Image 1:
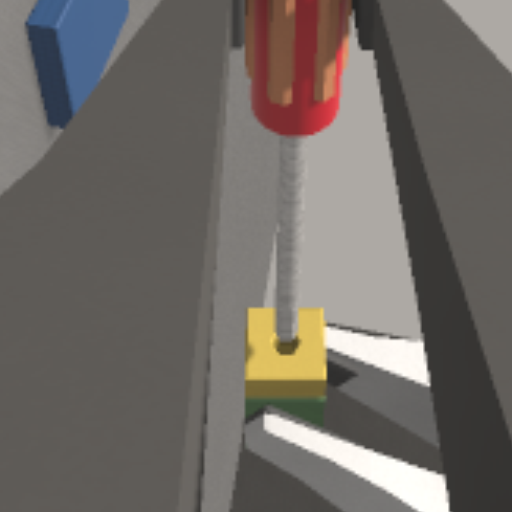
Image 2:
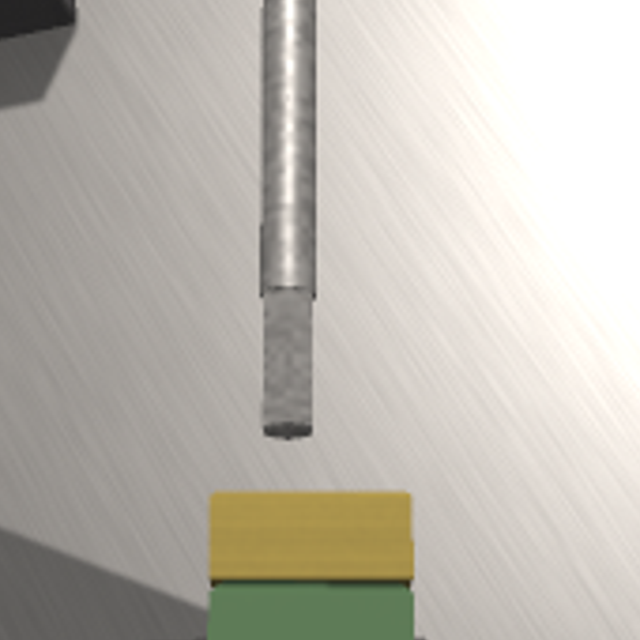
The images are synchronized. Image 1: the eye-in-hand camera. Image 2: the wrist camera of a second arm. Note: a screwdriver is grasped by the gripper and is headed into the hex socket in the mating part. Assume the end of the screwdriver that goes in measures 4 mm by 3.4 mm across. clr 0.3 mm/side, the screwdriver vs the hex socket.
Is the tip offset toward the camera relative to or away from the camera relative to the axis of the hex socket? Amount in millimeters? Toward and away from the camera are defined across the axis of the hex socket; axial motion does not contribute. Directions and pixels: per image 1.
toward, 1.6 mm
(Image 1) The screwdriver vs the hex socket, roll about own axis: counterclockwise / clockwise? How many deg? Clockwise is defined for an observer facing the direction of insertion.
Hard to tell from this view: probably between 11° clockwise and 21° counterclockwise. I'd look again from closer, or from another side.
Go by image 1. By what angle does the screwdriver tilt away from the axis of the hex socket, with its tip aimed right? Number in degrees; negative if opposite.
0
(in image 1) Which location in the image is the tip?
(286, 332)
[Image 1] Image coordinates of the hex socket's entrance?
(285, 341)
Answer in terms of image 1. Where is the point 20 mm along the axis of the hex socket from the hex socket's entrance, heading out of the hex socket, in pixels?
(287, 274)
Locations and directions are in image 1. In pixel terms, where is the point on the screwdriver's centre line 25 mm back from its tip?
(289, 243)
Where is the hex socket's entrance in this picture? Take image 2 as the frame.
(311, 515)
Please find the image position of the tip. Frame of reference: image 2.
(287, 433)
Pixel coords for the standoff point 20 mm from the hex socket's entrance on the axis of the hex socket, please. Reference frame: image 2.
(311, 241)
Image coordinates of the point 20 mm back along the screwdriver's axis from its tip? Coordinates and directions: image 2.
(289, 164)
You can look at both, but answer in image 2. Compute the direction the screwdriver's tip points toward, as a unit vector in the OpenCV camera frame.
[0.00, 0.98, -0.21]
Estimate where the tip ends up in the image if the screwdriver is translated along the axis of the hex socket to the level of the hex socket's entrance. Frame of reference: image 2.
(287, 515)
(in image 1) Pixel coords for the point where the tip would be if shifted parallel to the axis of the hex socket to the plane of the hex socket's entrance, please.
(285, 351)
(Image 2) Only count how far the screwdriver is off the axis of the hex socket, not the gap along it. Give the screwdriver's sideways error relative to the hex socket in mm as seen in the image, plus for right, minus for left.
-1.6 mm
